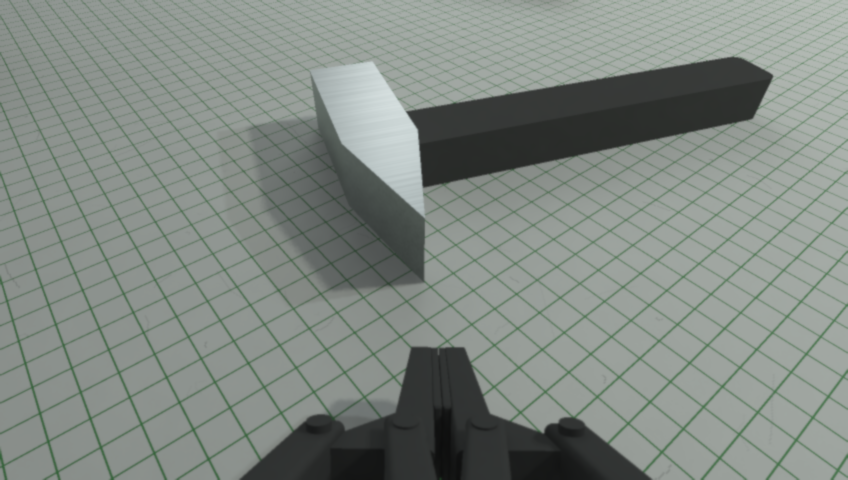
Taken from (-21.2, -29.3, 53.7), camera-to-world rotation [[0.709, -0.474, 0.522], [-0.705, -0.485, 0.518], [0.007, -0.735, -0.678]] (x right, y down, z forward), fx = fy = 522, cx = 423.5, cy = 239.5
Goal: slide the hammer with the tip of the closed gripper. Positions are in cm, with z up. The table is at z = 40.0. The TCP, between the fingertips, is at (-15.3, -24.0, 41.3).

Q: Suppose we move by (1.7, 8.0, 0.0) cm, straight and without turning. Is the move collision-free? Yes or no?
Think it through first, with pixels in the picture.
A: Path of the gripper's tip: (437, 378) to (313, 213)
Height above the table: 1.3 cm to 1.3 cm
Nothing is in the way.
Answer: Yes

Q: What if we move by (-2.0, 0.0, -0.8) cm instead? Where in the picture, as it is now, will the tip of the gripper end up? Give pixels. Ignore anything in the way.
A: (384, 440)

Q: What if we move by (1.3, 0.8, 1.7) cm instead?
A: (450, 295)
